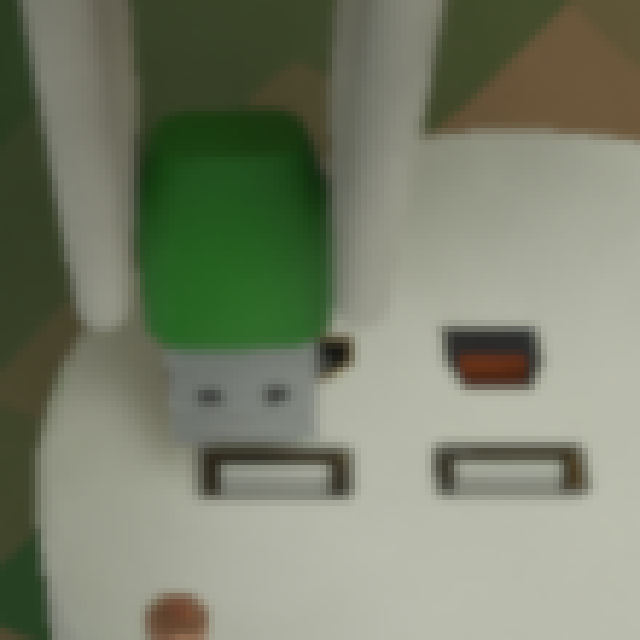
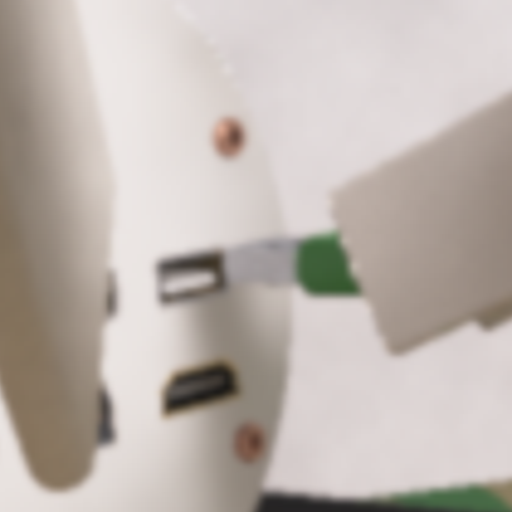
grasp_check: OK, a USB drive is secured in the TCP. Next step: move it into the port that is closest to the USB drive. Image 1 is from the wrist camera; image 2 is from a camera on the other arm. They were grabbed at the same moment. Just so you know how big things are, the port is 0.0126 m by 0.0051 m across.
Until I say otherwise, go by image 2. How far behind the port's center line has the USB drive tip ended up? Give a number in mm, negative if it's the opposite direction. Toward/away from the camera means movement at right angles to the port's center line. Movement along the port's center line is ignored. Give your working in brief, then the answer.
Image 2: leading end at [252, 258], port at [192, 276]
Image 1: leading end at [246, 425], port at [274, 472]
Let g be the gap along the axis, d the offset away from image 2's camera, and s the offset downward in image 2
s ≈ -2.7 mm
In image 2 it looks 7.5 mm out along the axis: 0.74 g + 0.67 d = 7.5
In image 1 it looks -2.5 mm across the axis (right is positive): -0.99 d + 0.14 s = -2.5
Solving: g = 8.2 mm, d = 2.1 mm
=> 2.1

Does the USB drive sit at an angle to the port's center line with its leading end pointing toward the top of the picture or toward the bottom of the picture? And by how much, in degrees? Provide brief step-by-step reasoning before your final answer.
Leading end at [252, 258]
10 mm back along its center line: [315, 260]
If it were straight, that would be at [313, 261]
The difference has a component of 0.9 px toward the top of the picture
At about 7.94 px/mm, that's 0.9 / 7.94 = 0.1 mm
Its rear end leans asin(0.1 / 10) = 1° that way, so its leading end points toward the bottom of the picture
=> down, 1°

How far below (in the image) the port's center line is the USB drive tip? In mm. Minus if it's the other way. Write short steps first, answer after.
Leading end at [252, 258], port at [192, 276]
Gap along the axis ≈ 8.3 mm
Pushed straight in, it lands at [204, 256]
Its miss has a component of 20.7 px toward the top of the picture
Scale that way ≈ 7.68 px/mm
Offset = 20.7 / 7.68 = 2.7 mm
=> -2.7

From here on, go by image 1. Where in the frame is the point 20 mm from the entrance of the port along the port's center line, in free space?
[278, 302]

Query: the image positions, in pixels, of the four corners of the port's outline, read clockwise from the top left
[202, 451], [345, 450], [348, 493], [202, 494]

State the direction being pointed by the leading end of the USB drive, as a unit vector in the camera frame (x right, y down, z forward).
[0.05, 0.79, 0.61]

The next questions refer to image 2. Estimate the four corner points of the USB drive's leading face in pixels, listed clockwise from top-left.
[222, 247], [280, 235], [282, 269], [224, 282]

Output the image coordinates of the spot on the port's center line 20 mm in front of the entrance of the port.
[311, 282]

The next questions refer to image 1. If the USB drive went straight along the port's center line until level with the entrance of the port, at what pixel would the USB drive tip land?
[245, 491]

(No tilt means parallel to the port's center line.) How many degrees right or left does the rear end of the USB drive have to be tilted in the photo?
3° right.

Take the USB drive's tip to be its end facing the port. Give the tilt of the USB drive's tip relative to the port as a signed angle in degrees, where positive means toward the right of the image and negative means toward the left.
+3°

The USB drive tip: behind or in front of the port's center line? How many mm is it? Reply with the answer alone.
in front, 2.3 mm

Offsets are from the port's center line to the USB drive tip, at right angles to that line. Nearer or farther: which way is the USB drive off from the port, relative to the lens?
Nearer
